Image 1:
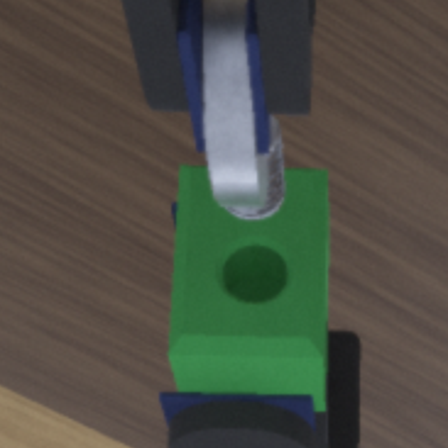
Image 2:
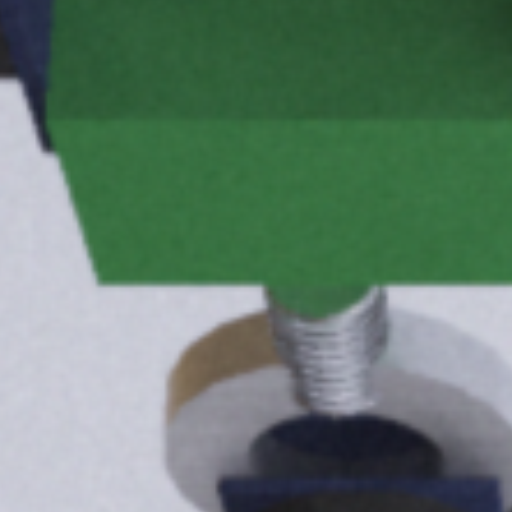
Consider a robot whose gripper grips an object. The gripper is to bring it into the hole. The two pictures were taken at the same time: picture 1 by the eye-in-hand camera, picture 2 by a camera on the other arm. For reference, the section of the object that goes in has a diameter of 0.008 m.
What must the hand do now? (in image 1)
Shift the object 0.8 mm left and 4.8 mm closer to the camera. Then guide it straight in.
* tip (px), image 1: x=252, y=193
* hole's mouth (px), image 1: x=254, y=270
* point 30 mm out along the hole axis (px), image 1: x=233, y=100
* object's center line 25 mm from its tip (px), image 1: x=233, y=35
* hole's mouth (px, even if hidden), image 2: x=389, y=177
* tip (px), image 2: x=320, y=267
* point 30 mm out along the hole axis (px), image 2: x=418, y=449
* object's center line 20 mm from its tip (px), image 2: x=348, y=439
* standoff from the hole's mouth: 8.5 mm
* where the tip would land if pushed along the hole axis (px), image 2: x=306, y=179
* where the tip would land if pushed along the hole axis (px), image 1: x=257, y=236
